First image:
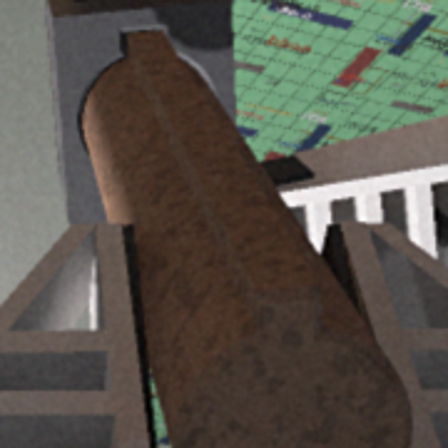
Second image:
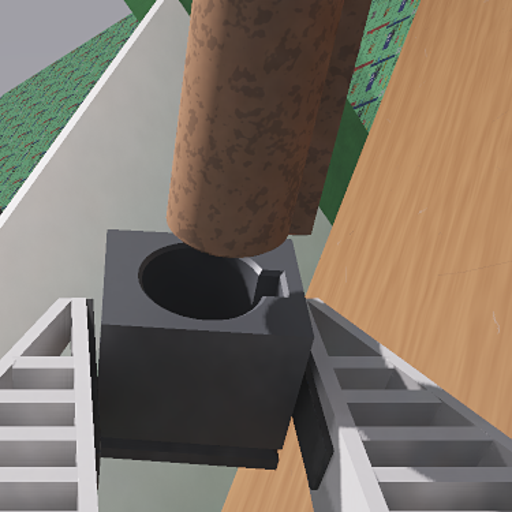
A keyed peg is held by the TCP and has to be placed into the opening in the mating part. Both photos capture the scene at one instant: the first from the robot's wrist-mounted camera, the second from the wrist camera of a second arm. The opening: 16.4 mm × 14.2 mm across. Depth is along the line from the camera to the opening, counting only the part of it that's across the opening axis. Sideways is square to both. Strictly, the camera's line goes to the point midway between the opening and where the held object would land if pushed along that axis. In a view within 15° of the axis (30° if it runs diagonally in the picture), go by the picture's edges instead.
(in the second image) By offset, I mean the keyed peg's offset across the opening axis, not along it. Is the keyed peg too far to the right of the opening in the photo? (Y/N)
Y

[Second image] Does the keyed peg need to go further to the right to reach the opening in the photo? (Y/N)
N

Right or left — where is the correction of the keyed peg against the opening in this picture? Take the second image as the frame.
Left

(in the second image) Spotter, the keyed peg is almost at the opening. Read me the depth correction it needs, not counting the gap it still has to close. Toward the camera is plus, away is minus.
+0.8 mm
